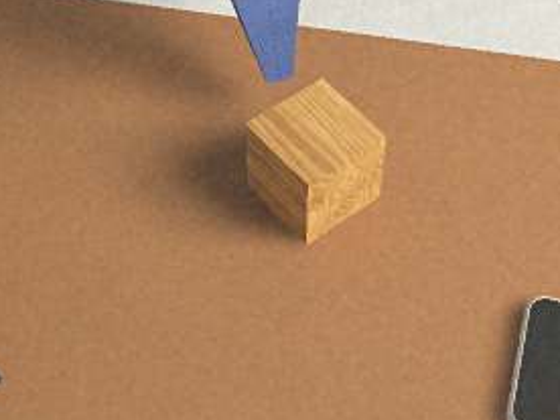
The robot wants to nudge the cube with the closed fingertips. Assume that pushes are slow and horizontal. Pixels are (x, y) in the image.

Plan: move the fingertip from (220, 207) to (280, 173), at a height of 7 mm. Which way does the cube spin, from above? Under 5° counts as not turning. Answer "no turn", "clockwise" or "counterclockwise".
clockwise
